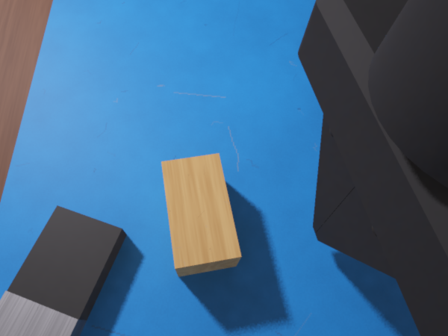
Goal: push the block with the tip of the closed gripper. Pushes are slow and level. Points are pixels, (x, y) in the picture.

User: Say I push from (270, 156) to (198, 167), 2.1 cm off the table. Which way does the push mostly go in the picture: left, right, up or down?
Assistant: left

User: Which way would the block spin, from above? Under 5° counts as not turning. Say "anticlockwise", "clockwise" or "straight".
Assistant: anticlockwise
